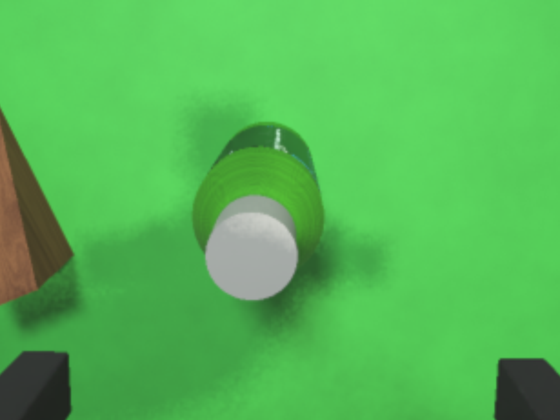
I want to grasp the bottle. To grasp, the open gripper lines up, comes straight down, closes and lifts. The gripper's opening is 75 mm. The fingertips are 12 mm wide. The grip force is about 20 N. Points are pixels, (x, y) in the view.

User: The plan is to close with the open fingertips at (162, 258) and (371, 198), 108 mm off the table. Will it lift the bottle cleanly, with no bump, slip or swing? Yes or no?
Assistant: Yes
